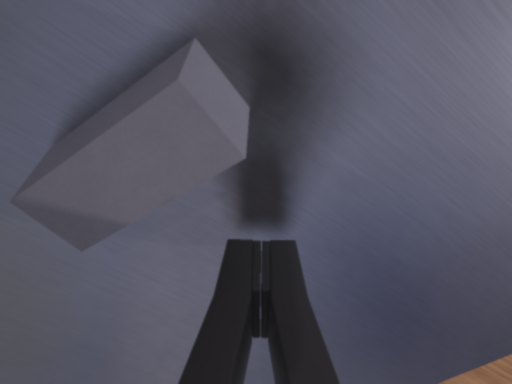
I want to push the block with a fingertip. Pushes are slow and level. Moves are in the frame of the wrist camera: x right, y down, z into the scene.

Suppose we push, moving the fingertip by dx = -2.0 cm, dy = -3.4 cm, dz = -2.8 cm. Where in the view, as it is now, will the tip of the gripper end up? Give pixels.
(174, 140)

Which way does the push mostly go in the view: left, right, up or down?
up

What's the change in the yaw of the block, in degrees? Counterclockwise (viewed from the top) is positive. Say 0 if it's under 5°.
42

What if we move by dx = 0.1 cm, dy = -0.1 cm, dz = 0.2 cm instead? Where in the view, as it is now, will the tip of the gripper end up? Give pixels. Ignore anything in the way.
(265, 263)
